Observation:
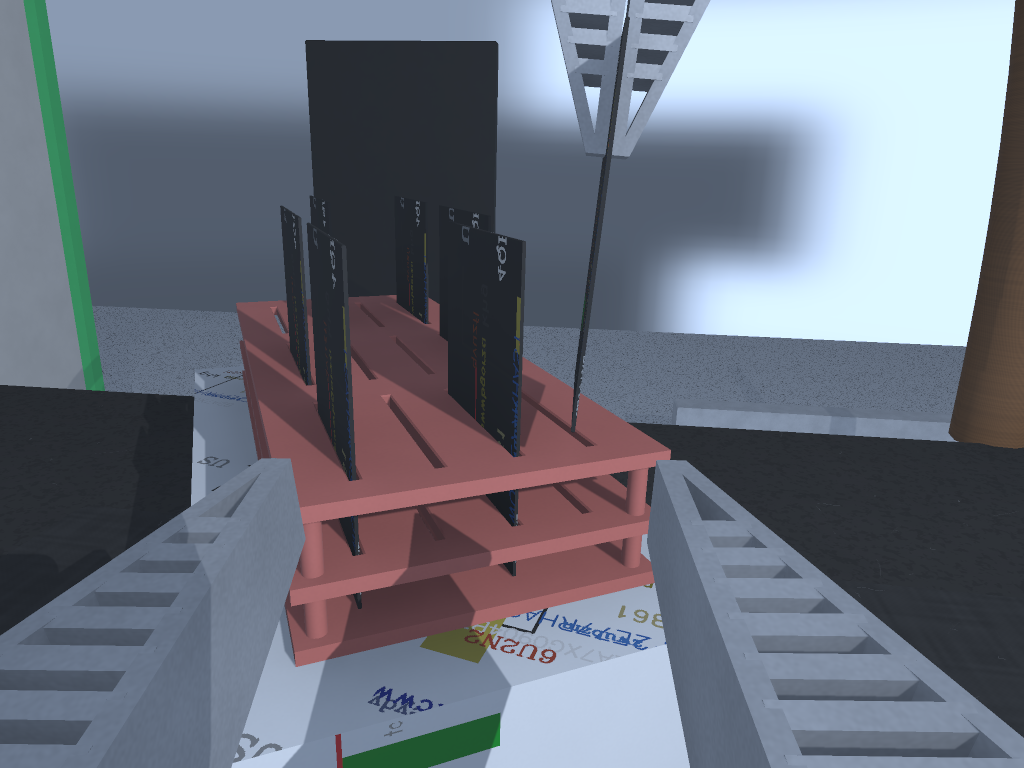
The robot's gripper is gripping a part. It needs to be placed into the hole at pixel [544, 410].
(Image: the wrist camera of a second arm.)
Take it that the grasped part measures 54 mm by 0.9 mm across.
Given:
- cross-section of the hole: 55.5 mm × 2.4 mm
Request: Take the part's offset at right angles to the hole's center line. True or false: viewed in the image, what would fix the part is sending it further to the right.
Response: False
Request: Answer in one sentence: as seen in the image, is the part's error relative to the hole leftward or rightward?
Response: Its error is rightward.
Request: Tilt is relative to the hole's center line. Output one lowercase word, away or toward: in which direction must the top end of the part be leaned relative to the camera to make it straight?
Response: toward
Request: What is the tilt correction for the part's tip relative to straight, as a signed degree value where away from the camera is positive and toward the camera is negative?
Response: +2°
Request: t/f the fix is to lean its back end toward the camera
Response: true
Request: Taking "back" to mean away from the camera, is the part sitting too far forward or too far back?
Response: too far forward
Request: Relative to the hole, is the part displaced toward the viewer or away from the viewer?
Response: Toward the viewer
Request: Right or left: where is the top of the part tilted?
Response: right
